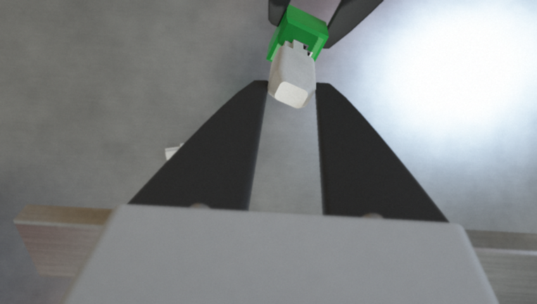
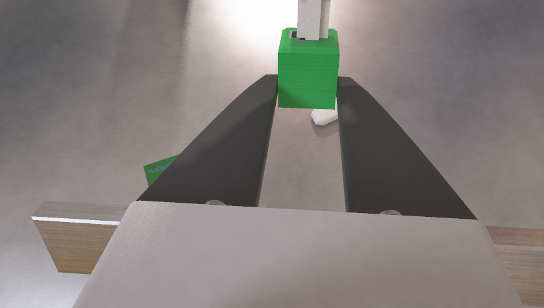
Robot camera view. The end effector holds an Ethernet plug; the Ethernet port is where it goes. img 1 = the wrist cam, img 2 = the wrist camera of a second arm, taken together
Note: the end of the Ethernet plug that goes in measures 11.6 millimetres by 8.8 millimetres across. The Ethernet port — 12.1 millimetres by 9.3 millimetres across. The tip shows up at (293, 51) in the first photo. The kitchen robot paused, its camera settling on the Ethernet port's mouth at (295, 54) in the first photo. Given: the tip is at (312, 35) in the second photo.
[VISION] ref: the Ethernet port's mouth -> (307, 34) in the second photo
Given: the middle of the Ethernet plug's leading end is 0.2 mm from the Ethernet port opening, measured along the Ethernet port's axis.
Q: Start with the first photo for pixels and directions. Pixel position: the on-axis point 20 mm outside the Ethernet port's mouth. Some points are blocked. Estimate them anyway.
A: (295, 71)

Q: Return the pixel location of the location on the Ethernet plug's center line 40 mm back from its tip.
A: (291, 87)

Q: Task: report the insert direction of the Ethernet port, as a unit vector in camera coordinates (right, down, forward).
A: [0.06, -0.56, 0.83]

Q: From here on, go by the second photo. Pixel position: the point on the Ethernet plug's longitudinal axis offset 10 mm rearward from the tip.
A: (313, 8)

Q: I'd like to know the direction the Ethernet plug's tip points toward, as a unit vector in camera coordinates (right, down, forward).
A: [0.00, 0.81, 0.59]

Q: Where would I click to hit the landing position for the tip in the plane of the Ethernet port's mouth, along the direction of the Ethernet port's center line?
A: (312, 35)

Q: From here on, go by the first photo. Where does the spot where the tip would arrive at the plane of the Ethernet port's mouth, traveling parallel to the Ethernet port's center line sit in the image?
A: (293, 51)

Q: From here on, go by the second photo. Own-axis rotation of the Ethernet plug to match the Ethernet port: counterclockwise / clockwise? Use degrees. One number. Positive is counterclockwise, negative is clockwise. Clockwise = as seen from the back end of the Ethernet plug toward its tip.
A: -0.1

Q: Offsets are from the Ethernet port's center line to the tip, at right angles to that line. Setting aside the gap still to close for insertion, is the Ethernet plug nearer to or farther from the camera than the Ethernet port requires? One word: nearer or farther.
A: nearer

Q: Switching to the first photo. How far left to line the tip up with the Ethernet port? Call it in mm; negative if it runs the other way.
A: -1.3
